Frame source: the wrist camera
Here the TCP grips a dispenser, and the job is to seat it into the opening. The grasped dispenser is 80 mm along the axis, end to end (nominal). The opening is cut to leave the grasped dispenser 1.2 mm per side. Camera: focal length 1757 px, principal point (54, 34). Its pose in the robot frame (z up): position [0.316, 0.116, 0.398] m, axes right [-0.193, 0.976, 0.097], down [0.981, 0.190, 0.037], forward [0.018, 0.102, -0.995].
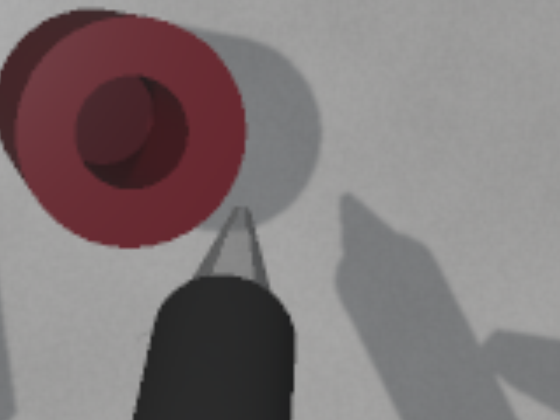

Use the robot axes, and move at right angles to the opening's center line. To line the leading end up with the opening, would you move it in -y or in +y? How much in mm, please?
-y, 9 mm
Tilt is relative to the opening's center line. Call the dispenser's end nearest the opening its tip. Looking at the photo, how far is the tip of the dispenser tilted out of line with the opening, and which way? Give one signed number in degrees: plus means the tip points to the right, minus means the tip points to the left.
14°
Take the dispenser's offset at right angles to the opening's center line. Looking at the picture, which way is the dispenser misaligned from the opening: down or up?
Down
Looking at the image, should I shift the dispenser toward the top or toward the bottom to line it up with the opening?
Shift it toward the top of the image.
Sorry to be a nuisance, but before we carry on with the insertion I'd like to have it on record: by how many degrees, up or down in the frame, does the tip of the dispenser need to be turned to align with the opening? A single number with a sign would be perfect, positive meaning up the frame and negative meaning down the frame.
-16°
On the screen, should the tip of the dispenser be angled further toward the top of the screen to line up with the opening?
No
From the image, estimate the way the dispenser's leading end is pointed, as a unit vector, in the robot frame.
[-0.32, 0.19, -0.93]
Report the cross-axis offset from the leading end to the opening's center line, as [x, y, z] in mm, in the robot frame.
[-4.7, -9.5, 0.0]
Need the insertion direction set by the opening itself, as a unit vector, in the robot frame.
[0.00, 0.00, -1.00]
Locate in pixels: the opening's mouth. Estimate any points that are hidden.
(131, 132)
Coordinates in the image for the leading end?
(241, 214)
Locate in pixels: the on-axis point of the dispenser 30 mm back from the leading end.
(218, 375)
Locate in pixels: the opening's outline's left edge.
(74, 133)
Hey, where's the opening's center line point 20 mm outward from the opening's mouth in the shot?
(163, 153)
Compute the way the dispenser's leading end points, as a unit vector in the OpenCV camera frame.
[0.16, -0.32, 0.94]
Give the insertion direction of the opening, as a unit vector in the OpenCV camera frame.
[-0.10, -0.04, 0.99]
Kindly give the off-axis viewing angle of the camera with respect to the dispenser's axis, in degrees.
24°
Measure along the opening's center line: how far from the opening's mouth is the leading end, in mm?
Hard to tell from nearly end-on: roughly 0 to 19 mm. A look from the side would help.
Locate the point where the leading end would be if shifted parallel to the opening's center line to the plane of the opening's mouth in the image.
(215, 196)
